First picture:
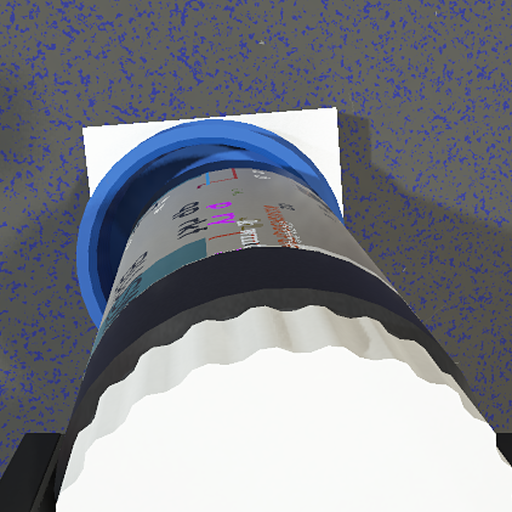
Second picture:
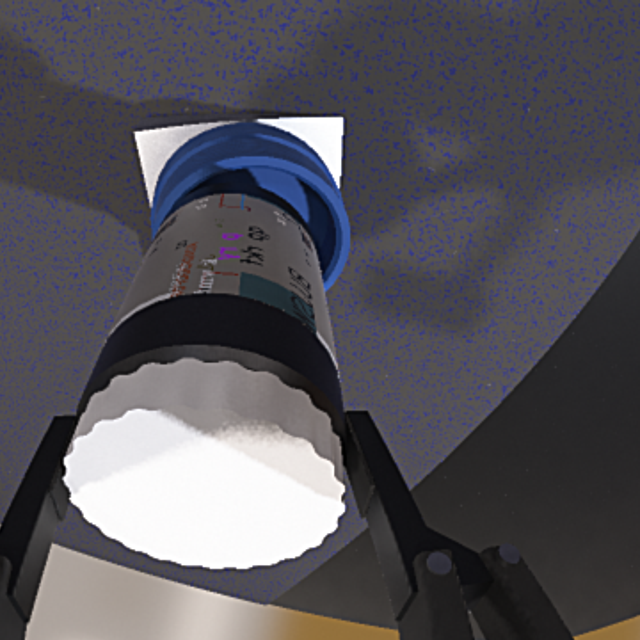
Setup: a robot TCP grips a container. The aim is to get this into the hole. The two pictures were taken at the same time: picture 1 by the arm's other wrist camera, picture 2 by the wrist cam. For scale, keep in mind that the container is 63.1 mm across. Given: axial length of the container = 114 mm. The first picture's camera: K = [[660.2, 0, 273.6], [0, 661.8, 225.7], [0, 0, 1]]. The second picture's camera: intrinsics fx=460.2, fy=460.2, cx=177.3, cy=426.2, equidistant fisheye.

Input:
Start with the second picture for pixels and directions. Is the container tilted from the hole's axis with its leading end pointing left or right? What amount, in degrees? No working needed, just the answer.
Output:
5 degrees right
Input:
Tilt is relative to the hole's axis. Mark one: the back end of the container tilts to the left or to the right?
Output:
left
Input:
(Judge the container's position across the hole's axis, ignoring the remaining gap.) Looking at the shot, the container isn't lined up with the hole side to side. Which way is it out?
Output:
Left
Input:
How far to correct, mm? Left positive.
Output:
-7.4 mm
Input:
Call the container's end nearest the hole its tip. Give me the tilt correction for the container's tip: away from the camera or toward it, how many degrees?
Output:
Toward the camera, 9°
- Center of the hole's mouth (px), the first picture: (212, 262)
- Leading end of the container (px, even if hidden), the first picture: (236, 266)
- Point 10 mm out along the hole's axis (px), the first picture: (209, 268)
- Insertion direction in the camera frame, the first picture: [-0.01, -0.14, 0.99]
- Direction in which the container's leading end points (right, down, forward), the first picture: [-0.12, -0.27, 0.96]
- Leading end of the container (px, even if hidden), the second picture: (235, 256)
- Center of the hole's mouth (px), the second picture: (252, 247)
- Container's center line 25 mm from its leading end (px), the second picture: (231, 287)
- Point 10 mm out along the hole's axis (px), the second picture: (254, 261)
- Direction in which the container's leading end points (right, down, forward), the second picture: [0.15, -0.73, 0.66]
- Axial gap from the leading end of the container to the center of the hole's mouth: 6.3 mm
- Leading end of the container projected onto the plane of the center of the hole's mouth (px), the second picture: (234, 247)
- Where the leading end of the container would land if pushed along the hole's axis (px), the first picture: (237, 262)
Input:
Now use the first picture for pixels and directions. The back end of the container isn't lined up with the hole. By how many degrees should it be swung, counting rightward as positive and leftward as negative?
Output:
-6°
